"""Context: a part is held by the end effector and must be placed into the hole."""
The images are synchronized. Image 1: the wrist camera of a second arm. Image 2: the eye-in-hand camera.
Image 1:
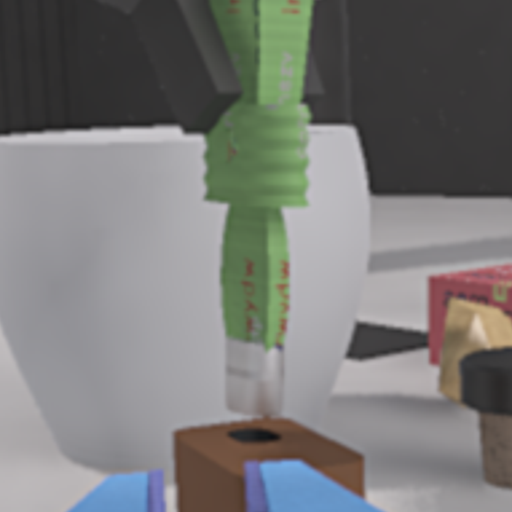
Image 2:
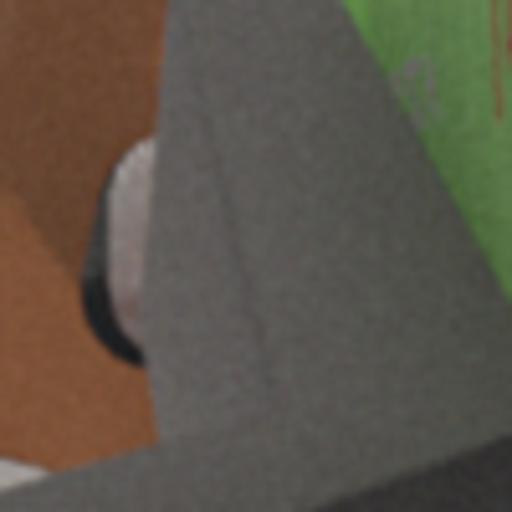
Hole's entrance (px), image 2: [163, 254]
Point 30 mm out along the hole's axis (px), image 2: [315, 225]
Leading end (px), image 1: [254, 410]
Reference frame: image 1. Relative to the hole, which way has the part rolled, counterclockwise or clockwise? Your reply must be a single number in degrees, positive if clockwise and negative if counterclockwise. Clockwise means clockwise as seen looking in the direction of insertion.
-14
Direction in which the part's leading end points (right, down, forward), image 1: [-0.02, 0.98, 0.19]
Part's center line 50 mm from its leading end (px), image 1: [255, 144]
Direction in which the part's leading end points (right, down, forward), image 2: [-0.01, 0.16, 0.99]
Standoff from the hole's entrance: 4.9 mm
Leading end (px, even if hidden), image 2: [180, 247]
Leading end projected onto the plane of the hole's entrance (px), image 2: [160, 251]
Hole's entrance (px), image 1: [253, 435]
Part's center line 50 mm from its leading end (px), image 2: [445, 165]
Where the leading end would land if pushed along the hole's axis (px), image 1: [255, 435]
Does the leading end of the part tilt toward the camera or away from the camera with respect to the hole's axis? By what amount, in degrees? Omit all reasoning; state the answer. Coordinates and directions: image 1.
Toward, 1°
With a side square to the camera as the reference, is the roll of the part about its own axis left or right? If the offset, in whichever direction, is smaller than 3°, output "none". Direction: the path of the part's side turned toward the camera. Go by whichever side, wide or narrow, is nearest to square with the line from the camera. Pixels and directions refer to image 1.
Right
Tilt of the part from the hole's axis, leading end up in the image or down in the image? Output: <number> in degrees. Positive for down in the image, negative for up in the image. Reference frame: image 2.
1
